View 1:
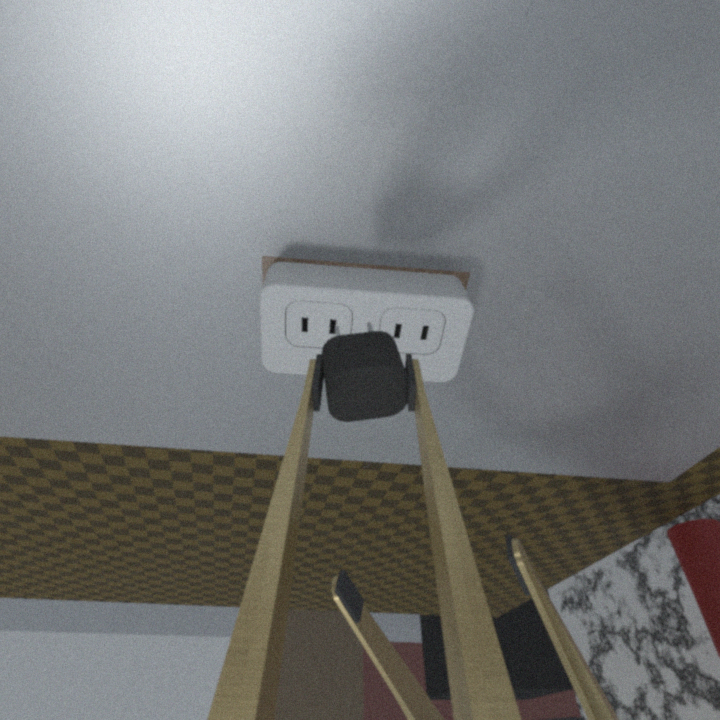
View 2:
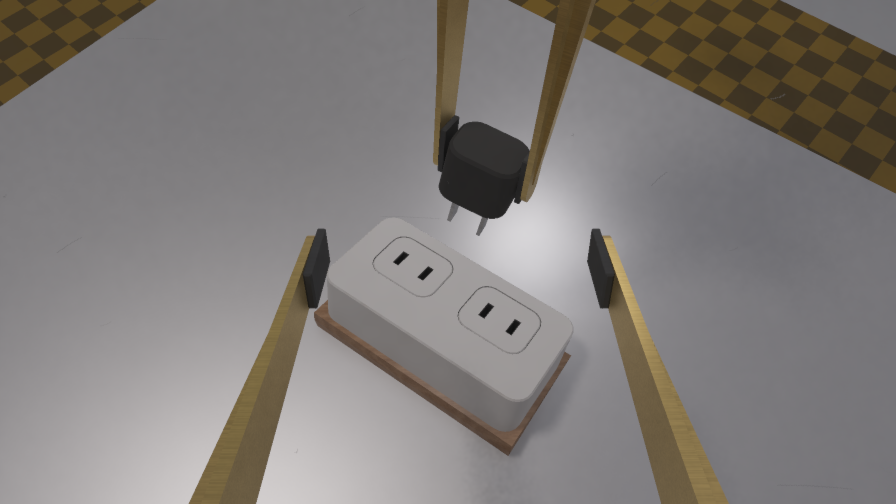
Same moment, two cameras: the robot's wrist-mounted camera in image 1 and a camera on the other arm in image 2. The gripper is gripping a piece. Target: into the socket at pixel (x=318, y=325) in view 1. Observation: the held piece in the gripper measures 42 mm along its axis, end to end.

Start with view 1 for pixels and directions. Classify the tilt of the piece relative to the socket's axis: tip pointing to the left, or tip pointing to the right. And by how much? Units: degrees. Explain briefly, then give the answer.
Tip at (353, 330)
30 mm back along its center line: (363, 375)
If it were straight, that would be at (355, 375)
The difference has a component of 8.0 px to the right
At about 2.89 px/mm, that's 8.0 / 2.89 = 2.8 mm
Its back end leans asin(2.8 / 30) = 5° that way, so its tip points to the left
Final answer: 5 degrees left
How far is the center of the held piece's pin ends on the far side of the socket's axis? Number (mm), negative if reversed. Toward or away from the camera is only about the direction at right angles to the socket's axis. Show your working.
View 1: tip at (353, 330), socket at (318, 325)
View 2: tip at (466, 223), socket at (413, 265)
Let g be the gap along the axis, d the offset away from view 1's camera, and s the offset to the right in view 1
s ≈ 14.6 mm
In view 1 it looks 0.8 mm out along the axis: 0.5 g + 0.86 d - 0.06 s = 0.8
In view 2 it looks 18.8 mm out along the axis: 0.64 g - 0.68 d - 0.37 s = 18.8
Solving: g = 24.7 mm, d = -12.4 mm
Final answer: -12.4
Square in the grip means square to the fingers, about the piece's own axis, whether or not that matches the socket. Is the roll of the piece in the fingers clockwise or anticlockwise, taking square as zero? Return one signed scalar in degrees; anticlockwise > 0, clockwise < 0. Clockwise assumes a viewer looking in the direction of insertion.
3
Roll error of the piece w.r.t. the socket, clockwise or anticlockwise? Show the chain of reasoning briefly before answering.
Across its tip, its midline runs from (335, 332) to (370, 328)
Matched to the socket, that would run from (335, 330) to (370, 330)
So it's rolled about 9° anticlockwise
Final answer: anticlockwise
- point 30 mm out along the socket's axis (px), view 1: (316, 363)
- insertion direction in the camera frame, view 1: [-0.04, -0.58, 0.81]
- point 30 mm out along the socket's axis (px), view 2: (418, 216)
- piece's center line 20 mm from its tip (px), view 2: (477, 189)
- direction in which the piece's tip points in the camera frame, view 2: [-0.20, 0.60, 0.77]
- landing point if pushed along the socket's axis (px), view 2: (458, 263)
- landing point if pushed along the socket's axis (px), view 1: (351, 302)
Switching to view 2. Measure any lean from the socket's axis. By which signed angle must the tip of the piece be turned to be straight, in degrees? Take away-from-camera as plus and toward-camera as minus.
-3°
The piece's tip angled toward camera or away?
away
